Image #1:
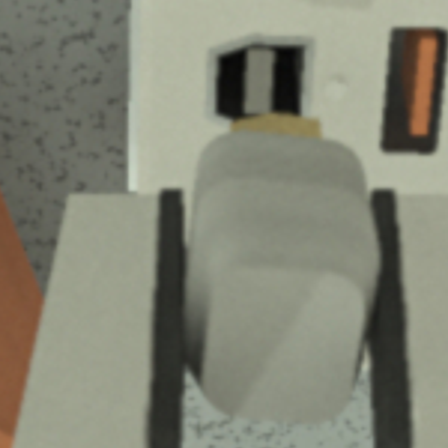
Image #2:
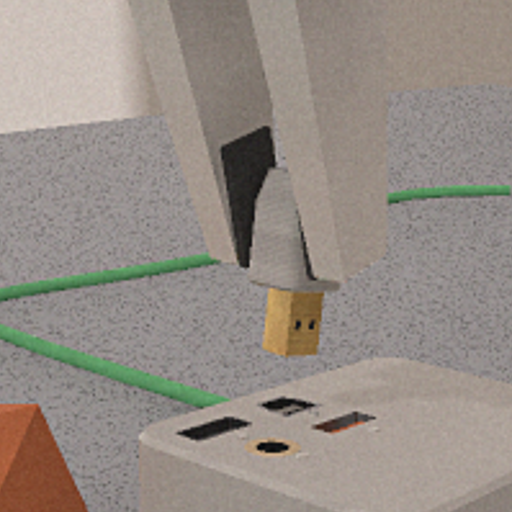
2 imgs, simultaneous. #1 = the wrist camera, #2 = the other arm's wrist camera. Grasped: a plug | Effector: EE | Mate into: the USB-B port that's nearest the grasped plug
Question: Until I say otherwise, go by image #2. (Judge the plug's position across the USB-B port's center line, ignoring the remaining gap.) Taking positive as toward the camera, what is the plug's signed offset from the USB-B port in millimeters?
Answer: +1.3 mm
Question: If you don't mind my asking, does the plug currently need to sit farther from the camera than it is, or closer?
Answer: farther
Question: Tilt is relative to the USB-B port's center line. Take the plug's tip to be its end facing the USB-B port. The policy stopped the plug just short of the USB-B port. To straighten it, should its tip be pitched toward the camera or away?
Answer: Its tip should be pitched away from the camera.
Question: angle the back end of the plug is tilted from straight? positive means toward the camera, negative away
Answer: -5°
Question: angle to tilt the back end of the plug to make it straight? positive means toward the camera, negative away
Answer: +5°
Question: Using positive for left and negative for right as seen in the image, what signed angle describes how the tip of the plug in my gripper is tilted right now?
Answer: 5°
